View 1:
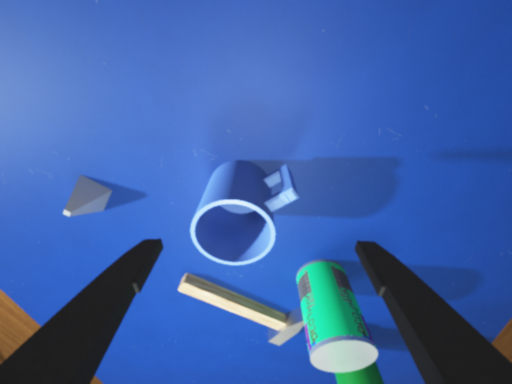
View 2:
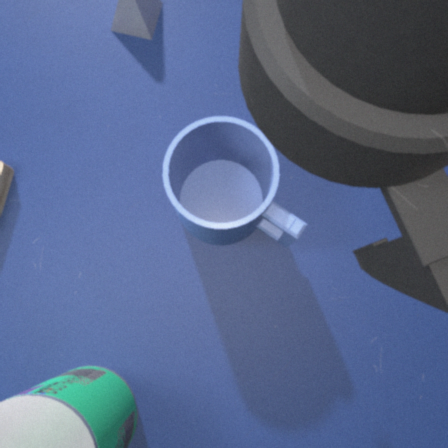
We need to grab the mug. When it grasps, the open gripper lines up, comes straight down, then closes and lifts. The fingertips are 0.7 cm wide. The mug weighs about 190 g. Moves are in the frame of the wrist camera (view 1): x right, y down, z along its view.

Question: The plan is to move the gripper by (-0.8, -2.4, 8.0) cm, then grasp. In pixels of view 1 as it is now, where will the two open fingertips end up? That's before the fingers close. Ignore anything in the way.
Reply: (190, 197) and (308, 198)

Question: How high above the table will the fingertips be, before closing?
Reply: 5.8 cm

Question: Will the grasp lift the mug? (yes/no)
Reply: yes

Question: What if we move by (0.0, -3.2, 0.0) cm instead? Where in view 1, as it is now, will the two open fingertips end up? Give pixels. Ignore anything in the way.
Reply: (162, 186) and (355, 187)

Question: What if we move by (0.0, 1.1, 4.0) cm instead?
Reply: (185, 244) and (331, 246)
